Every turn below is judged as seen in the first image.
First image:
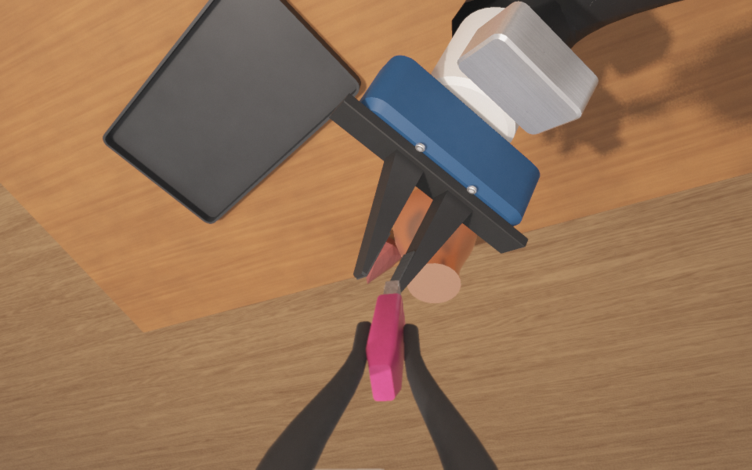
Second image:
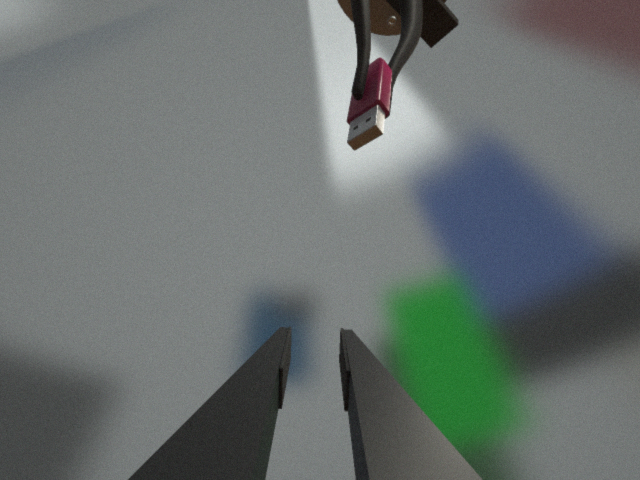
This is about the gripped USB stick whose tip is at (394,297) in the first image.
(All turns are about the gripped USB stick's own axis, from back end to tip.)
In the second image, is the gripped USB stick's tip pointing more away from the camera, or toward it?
toward
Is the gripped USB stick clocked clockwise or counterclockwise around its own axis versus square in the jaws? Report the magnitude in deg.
counterclockwise, 10 degrees
